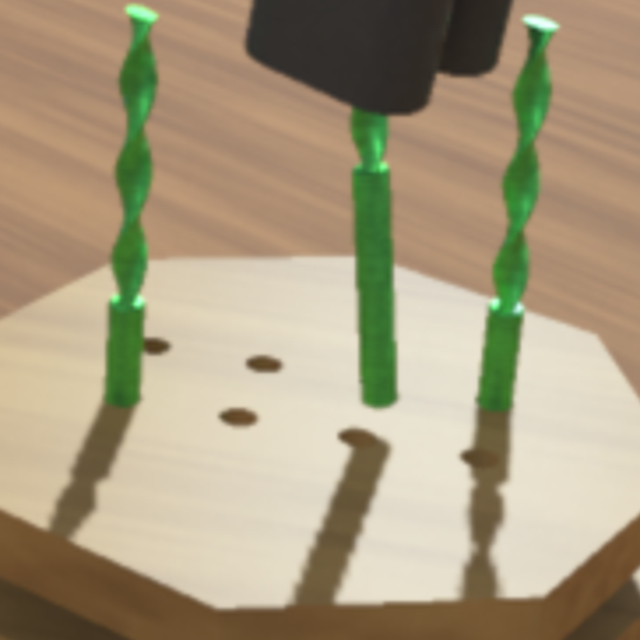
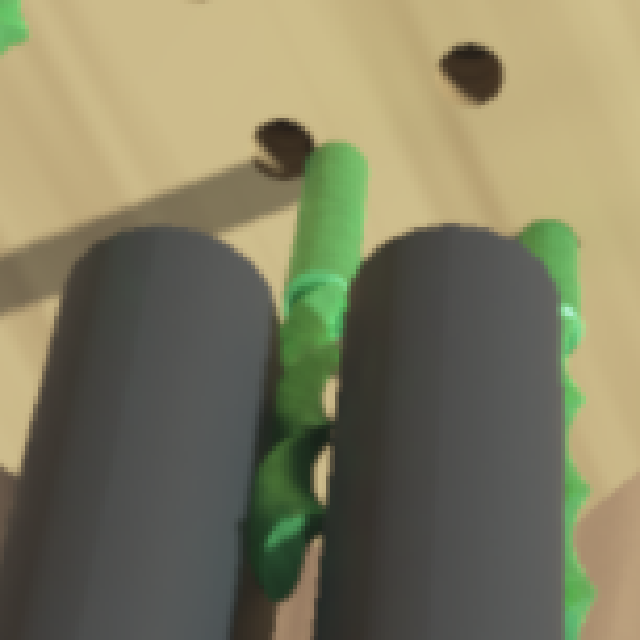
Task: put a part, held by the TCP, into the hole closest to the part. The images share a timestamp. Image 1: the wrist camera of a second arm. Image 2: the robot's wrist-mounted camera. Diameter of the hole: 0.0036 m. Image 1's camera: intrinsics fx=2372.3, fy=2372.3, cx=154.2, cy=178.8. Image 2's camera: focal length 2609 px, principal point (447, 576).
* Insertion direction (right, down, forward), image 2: [0.02, -0.56, 0.83]
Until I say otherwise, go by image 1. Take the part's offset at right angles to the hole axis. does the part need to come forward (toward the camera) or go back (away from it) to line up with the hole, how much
forward, 3 mm
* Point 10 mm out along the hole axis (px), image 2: (268, 234)
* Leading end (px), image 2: (337, 170)
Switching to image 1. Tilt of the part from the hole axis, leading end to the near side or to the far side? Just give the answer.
Near side
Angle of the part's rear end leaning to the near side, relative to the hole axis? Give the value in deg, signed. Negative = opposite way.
-5
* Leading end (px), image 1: (379, 403)
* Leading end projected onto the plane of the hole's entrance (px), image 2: (339, 151)
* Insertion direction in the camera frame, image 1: [-0.05, 0.92, 0.39]
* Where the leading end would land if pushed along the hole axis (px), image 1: (377, 425)
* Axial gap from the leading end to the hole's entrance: 2 mm
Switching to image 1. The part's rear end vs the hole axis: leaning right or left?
Left
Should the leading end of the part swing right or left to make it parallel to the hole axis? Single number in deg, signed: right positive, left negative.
-7
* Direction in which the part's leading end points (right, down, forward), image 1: [0.06, 0.95, 0.29]
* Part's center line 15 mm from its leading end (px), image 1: (373, 243)
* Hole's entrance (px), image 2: (282, 149)
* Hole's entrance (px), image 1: (357, 437)
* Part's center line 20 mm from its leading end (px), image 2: (320, 295)
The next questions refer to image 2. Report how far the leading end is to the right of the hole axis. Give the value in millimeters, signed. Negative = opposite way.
3
